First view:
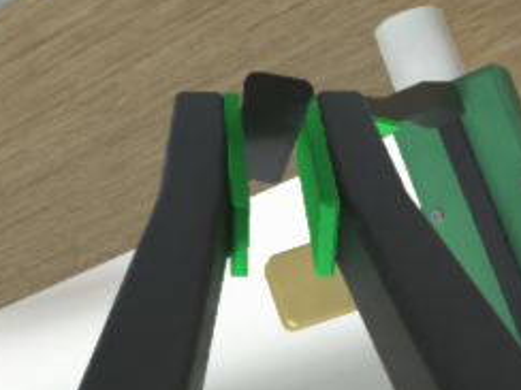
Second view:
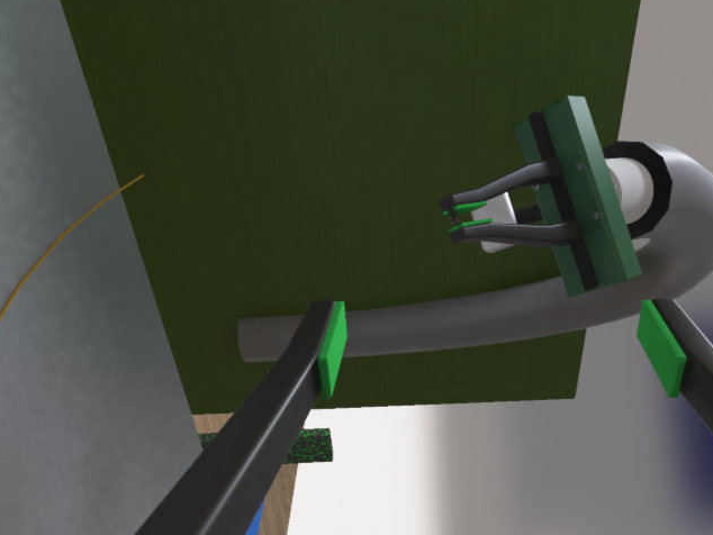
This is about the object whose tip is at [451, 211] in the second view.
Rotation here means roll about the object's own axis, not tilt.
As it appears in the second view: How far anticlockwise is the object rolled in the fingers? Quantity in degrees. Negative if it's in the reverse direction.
11
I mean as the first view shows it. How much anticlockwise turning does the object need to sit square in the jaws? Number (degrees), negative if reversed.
11
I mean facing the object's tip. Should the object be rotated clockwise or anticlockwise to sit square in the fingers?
Clockwise
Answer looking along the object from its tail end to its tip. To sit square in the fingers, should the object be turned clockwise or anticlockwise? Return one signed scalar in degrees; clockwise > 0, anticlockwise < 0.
-11
